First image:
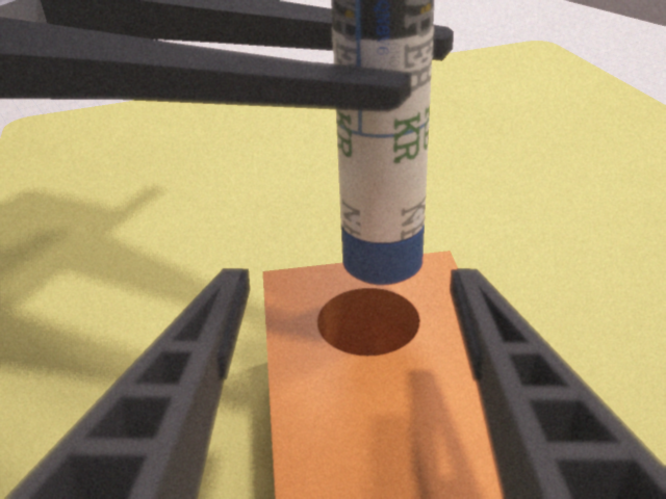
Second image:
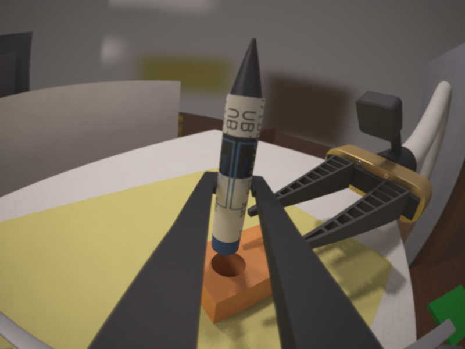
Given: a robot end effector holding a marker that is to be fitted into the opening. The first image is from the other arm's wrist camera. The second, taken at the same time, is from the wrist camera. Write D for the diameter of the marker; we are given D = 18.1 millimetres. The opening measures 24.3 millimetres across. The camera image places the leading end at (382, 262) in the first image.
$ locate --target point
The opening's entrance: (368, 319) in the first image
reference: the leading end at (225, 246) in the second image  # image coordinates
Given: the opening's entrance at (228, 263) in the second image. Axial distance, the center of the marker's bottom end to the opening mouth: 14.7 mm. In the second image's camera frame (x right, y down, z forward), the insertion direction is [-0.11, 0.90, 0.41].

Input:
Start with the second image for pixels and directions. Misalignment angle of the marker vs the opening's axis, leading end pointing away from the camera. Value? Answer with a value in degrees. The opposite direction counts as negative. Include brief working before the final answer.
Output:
If it were straight, the marker would be seen about 46° from end-on
It's seen about 46° from end-on
Its rear end leans 46 - 46 = 0°
Answer: 0
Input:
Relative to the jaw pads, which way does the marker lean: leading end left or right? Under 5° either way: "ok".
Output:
ok
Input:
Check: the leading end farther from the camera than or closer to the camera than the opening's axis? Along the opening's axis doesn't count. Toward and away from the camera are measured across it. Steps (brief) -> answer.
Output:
The second image: leading end at (225, 246), opening at (228, 263)
The first image: leading end at (382, 262), opening at (368, 319)
Let g be the gap along the axis, d the offset away from the second image's camera, and s the offset to the right in the second image
s ≈ -4.0 mm
In the second image it looks 10.9 mm out along the axis: 0.66 g + 0.76 d + 0.02 s = 10.9
In the first image it looks 12.7 mm out along the axis: 0.75 g - 0.32 d - 0.58 s = 12.7
Solving: g = 14.6 mm, d = 1.8 mm
Answer: Farther
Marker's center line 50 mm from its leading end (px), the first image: (382, 44)
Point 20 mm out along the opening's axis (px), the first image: (366, 250)
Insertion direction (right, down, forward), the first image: [0.05, 0.81, 0.58]
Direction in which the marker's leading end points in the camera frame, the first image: [0.04, 0.81, 0.59]
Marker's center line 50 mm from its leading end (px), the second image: (234, 177)
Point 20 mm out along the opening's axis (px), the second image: (231, 243)
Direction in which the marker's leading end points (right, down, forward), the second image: [-0.12, 0.91, 0.40]
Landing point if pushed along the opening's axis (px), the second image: (223, 260)
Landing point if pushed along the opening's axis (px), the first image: (382, 312)
